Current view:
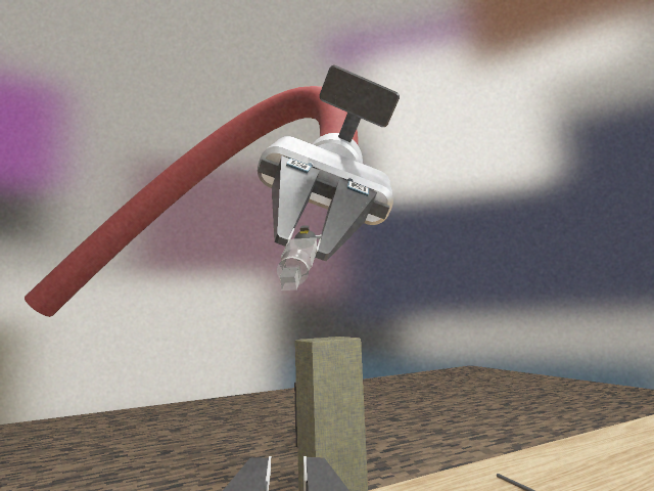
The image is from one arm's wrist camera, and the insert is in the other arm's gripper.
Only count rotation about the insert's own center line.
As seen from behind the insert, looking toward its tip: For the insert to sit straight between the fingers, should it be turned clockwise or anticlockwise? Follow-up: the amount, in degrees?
25° anticlockwise

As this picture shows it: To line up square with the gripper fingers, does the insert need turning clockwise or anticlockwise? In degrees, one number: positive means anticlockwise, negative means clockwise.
-25
